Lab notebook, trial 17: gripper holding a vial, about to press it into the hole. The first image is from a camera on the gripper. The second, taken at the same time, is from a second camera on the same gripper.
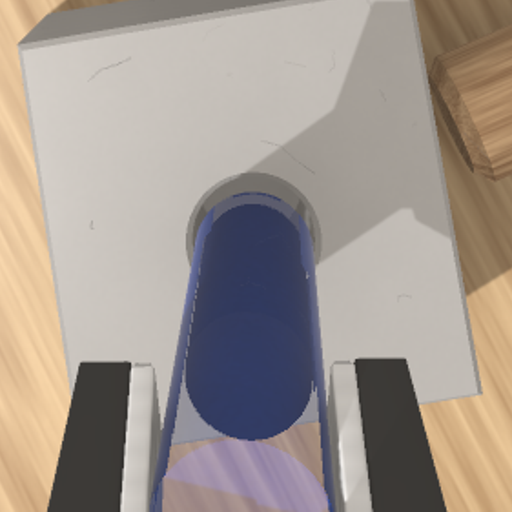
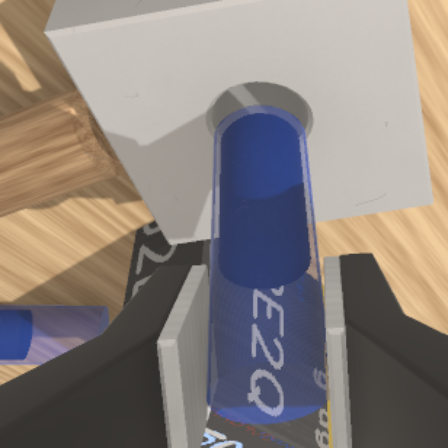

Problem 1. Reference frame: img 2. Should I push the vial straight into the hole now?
Not yet. Swing the vial's tail end 3 deg left and 3 deg to the far side, pivoting on its leading end. Move the vial 0.5 mm to the near side. Then slide it straight in.
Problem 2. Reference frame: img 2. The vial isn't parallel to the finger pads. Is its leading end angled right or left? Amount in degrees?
left, 3 deg
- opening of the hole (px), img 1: (253, 241)
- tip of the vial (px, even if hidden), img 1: (254, 247)
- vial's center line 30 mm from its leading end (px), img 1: (246, 413)
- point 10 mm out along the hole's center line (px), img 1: (256, 280)
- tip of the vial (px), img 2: (260, 135)
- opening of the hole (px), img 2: (260, 121)
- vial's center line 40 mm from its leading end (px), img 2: (269, 366)
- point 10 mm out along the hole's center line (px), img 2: (258, 168)
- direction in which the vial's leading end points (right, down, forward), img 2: [-0.12, -0.68, 0.73]
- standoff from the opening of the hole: 2.7 mm
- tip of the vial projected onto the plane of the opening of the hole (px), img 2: (260, 123)
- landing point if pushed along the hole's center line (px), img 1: (253, 237)
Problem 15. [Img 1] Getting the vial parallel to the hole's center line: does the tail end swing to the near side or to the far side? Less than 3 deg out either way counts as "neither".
neither
